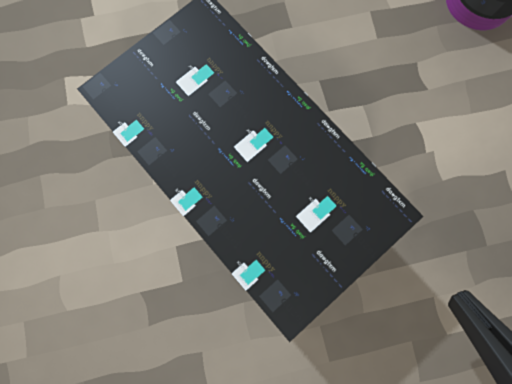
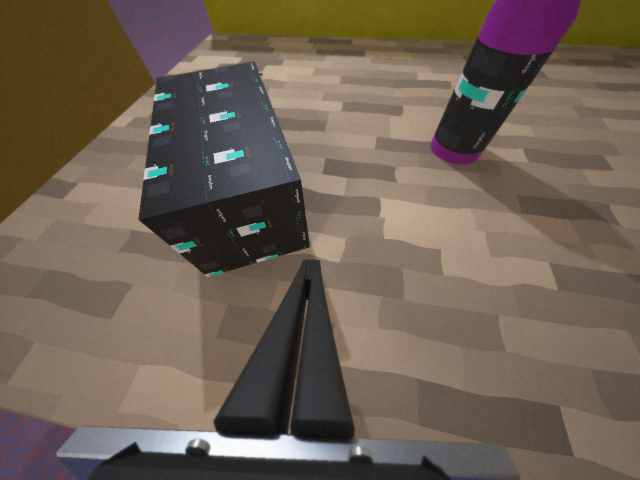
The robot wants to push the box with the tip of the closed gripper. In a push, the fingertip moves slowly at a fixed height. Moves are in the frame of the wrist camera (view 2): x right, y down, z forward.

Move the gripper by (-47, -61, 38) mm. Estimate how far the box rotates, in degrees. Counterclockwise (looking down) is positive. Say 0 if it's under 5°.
0
